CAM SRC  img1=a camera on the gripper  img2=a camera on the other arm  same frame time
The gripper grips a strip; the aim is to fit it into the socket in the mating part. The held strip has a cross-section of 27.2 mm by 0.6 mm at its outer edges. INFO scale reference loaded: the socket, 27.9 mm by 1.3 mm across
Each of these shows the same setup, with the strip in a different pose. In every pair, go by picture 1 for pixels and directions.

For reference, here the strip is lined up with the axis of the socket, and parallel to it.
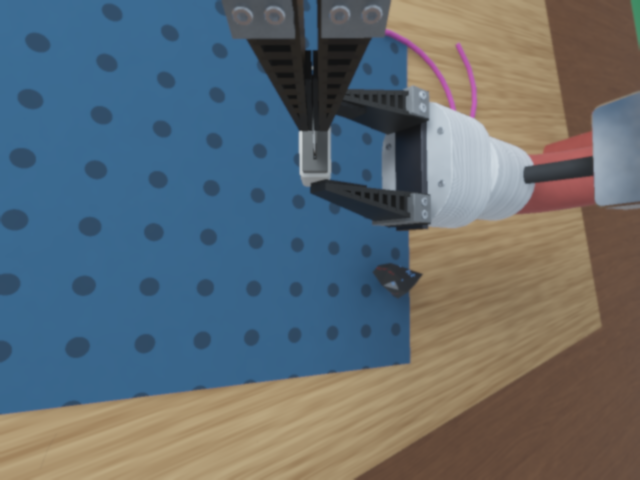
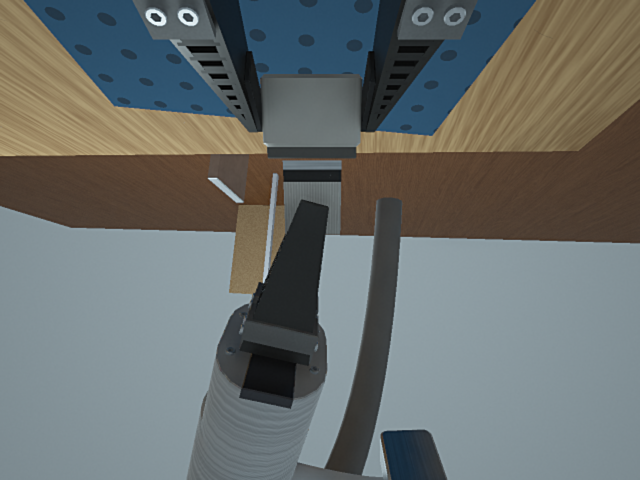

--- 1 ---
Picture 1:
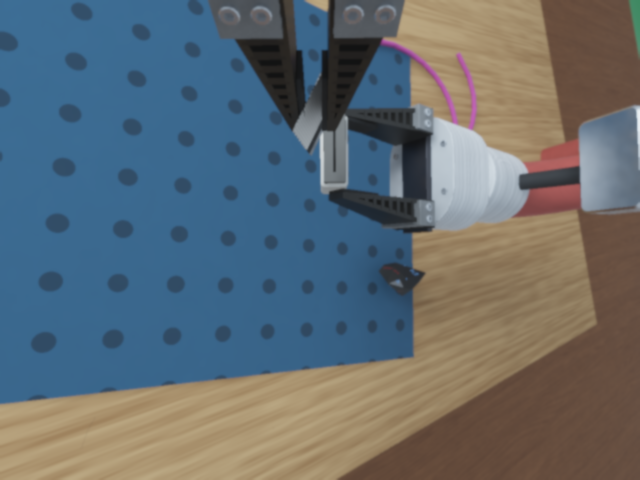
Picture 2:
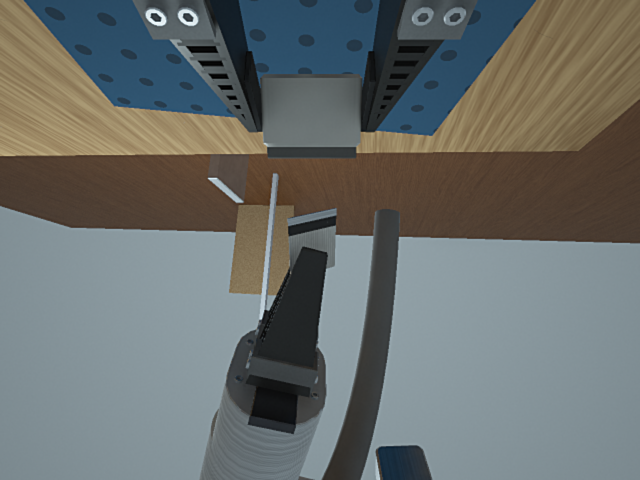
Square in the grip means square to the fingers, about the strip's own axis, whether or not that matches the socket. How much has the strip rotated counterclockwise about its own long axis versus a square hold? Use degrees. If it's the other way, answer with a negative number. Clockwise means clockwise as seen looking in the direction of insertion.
-27
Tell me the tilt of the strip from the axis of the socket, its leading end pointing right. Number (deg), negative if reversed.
9
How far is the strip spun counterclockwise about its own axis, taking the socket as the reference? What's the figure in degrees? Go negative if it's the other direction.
-27
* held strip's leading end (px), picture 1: (322, 130)
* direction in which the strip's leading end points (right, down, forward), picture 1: [0.17, 0.04, 0.98]
